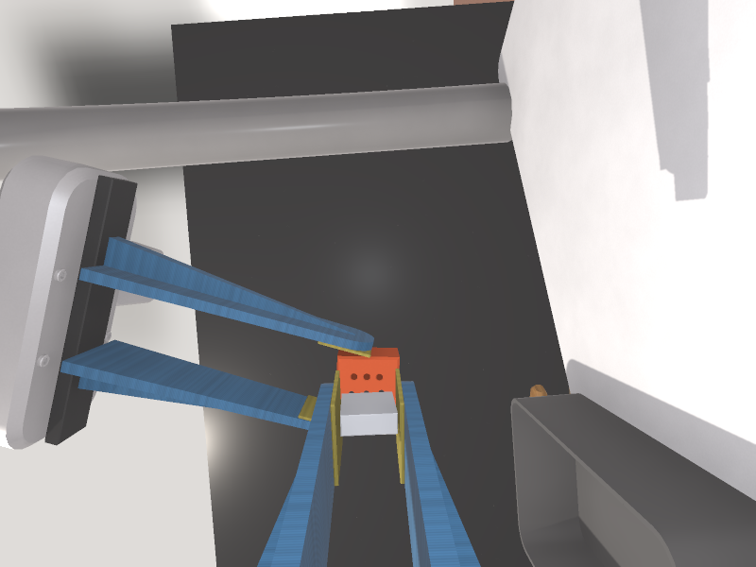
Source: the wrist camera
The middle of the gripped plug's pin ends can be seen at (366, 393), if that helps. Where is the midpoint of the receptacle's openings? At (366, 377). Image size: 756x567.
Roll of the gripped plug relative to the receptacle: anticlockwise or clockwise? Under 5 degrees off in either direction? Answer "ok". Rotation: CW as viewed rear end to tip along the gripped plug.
ok
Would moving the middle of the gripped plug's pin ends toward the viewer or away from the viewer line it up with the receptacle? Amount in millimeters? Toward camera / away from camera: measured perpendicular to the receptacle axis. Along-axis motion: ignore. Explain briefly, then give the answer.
Tip at (366, 393), receptacle at (366, 377)
Gap along the axis ≈ 27.4 mm
Pushed straight in, it lands at (366, 369)
Its miss has a component of 7.3 px toward the viewer
Scale that way ≈ 2.44 px/mm
Offset = 7.3 / 2.44 = 3.0 mm
Answer: away, 3.0 mm
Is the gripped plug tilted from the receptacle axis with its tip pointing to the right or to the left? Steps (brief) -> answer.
Tip at (366, 393)
20 mm back along its center line: (368, 414)
If it were straight, that would be at (366, 416)
The difference has a component of 2.0 px to the right
At about 3.34 px/mm, that's 2.0 / 3.34 = 0.6 mm
Its rear end leans asin(0.6 / 20) = 2° that way, so its tip points to the left
Answer: left
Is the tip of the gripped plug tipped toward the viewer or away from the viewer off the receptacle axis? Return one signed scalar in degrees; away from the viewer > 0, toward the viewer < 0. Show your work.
Tip at (366, 393)
20 mm back along its center line: (368, 414)
If it were straight, that would be at (366, 416)
The difference has a component of 2.1 px toward the viewer
At about 3.21 px/mm, that's 2.1 / 3.21 = 0.7 mm
Its rear end leans asin(0.7 / 20) = 2° that way, so its tip points away from the viewer
Answer: 2
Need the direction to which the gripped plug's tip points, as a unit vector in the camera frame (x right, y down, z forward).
[-0.05, -0.08, 1.00]
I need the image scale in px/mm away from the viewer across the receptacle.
2.4
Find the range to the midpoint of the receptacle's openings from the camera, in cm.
19.4 cm
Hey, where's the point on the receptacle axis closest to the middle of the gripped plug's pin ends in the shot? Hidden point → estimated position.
(366, 401)
